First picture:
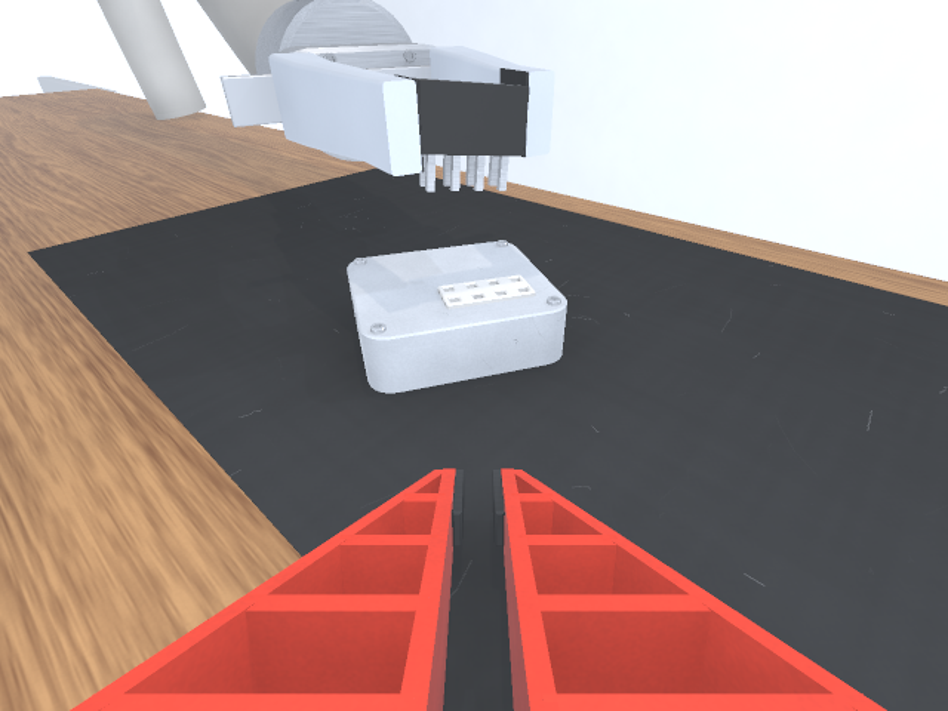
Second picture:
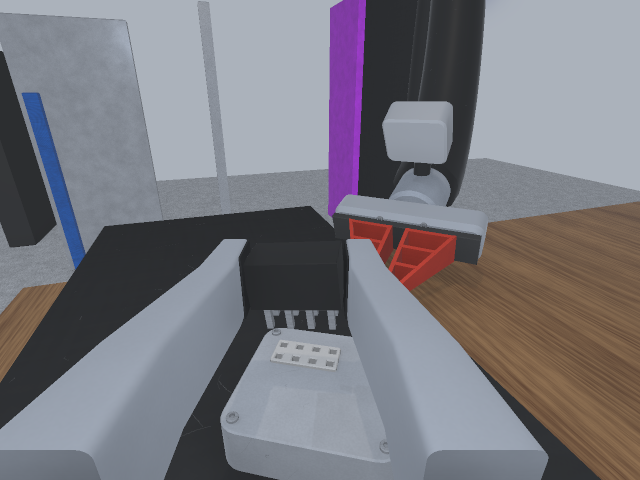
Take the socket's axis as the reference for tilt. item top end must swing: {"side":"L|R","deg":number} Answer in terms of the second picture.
{"side":"R","deg":6}
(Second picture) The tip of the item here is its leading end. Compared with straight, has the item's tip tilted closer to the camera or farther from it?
Farther from the camera.
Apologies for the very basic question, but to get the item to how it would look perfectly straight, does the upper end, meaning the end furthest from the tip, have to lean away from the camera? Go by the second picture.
Yes
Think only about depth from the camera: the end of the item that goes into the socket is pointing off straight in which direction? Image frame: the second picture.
Away from the camera
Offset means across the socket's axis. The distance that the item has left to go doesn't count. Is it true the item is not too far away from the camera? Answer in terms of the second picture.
Yes
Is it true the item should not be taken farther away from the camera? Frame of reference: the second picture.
No
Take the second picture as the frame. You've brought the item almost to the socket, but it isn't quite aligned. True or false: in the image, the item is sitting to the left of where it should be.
True
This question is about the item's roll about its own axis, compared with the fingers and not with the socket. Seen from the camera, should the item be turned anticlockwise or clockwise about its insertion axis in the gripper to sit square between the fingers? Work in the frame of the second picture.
Anticlockwise
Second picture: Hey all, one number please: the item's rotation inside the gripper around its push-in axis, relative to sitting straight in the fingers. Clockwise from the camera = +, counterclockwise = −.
8°
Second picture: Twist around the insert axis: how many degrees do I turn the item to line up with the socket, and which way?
3°, clockwise
